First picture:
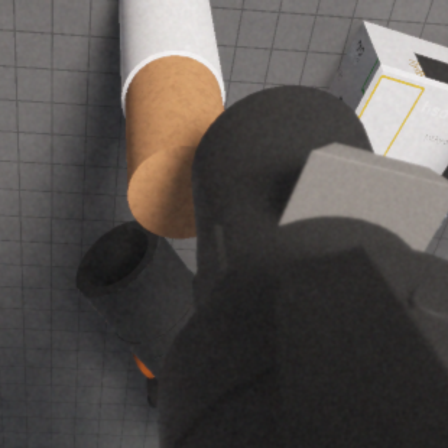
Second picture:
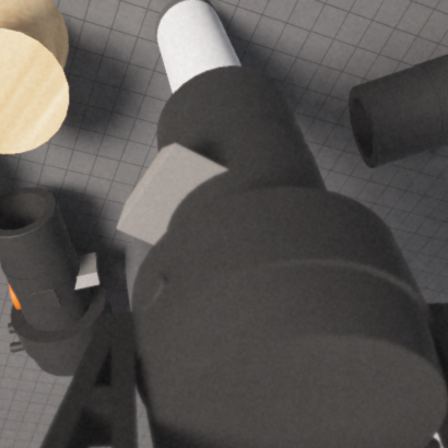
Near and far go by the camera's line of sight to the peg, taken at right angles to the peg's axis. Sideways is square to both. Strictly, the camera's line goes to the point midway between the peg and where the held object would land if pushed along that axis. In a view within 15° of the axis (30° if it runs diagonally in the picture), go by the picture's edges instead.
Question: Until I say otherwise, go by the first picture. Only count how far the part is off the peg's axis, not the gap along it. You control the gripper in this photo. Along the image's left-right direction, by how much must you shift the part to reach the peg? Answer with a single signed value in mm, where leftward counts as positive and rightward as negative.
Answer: +17.5 mm

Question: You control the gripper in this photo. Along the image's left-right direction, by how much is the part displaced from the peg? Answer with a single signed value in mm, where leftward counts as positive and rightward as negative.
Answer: -17.5 mm

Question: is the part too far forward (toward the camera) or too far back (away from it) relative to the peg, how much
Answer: too far forward, 8.9 mm

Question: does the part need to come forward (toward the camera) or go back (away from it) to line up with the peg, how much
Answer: back, 8.9 mm

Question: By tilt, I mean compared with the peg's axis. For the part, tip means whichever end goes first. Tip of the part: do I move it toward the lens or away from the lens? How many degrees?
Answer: Toward the lens, 4°

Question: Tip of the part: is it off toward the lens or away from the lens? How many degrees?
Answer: Away from the lens, 4°

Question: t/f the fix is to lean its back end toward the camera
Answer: false
